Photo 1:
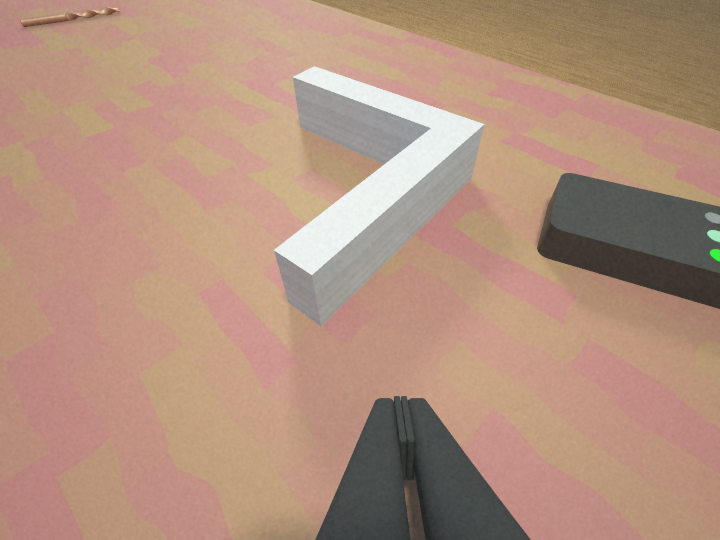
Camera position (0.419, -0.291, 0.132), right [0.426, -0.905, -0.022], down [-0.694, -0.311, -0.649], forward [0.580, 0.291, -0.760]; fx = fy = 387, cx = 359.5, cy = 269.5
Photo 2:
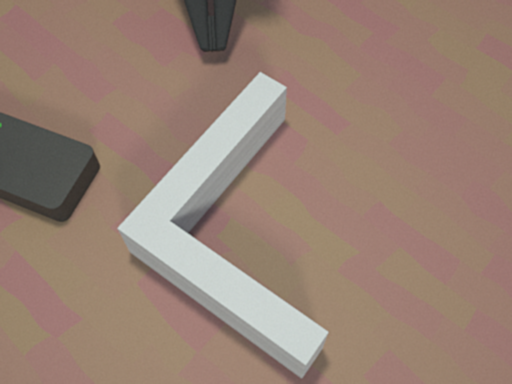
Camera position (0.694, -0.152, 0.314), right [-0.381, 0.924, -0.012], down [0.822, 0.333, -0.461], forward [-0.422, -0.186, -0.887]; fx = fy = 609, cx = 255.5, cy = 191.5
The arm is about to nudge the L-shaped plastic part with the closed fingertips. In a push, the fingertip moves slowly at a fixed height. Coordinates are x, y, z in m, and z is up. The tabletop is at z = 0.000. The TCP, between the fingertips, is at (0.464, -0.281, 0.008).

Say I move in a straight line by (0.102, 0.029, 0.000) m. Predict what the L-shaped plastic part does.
It slides along with almost no turn.

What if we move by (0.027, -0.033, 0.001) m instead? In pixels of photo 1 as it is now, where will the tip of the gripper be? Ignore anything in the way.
(522, 379)
